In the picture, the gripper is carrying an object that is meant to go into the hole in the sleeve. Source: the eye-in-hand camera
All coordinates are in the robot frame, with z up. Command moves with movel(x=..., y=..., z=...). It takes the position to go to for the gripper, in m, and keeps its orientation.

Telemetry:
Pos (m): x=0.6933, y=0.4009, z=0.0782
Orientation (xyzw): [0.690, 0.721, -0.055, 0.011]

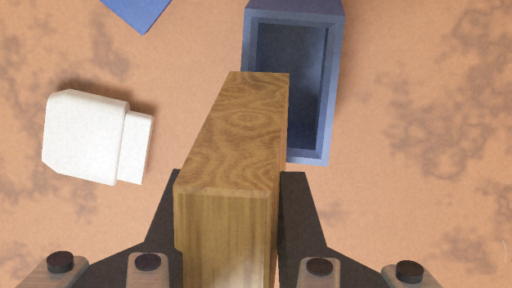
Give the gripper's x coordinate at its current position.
0.6933 m
